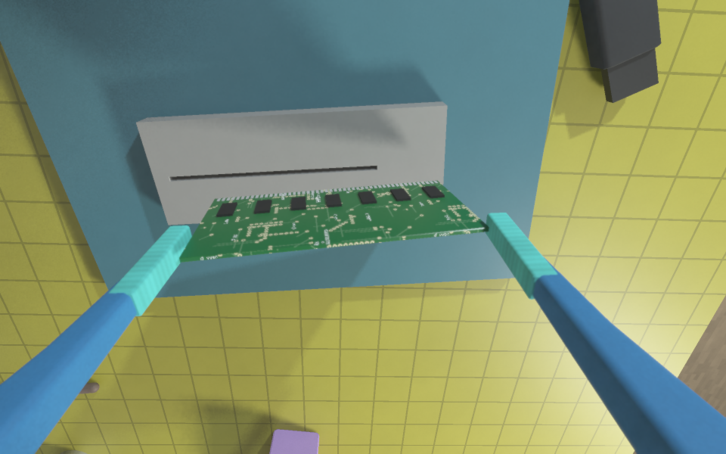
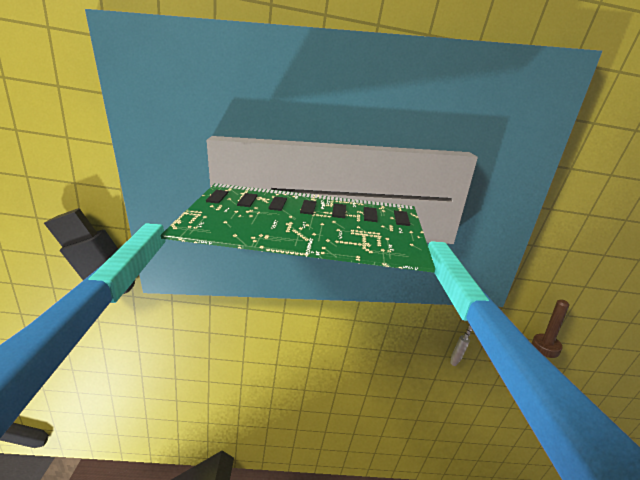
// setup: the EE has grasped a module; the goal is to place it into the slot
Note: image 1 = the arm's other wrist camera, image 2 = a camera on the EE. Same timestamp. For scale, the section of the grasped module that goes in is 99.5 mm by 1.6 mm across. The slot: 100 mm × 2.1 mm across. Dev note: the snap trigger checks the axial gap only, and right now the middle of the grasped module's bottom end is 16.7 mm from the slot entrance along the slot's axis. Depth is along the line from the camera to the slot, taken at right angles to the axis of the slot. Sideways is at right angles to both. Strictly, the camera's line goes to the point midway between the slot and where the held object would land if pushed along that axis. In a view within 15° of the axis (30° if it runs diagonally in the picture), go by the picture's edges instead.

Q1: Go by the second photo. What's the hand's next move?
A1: Tilt the module's back end 8 degrees to the right, pivoting on its leading end. Move the module 25 mm to the right and 12 mm further from the camera. Then push it straight in.
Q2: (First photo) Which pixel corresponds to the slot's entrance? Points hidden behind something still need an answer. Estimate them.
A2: [273, 173]
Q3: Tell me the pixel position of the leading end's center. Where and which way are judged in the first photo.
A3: [330, 190]
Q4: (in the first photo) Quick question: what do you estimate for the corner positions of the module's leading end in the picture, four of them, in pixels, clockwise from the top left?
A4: [221, 198], [431, 180], [431, 184], [221, 201]
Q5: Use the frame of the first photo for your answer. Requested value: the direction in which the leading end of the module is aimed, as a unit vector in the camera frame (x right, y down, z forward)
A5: [-0.15, -0.40, 0.90]
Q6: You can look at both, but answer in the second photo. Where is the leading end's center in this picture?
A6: [313, 195]
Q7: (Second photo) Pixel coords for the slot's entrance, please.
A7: [363, 194]
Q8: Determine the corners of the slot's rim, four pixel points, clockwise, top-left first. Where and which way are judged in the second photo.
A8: [275, 188], [449, 197], [448, 201], [275, 191]
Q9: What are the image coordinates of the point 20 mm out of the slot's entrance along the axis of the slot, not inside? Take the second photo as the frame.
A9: [368, 208]
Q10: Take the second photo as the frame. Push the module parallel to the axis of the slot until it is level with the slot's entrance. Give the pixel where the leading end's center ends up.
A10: [312, 185]
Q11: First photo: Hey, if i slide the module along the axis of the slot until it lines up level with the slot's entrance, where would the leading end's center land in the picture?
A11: [331, 177]
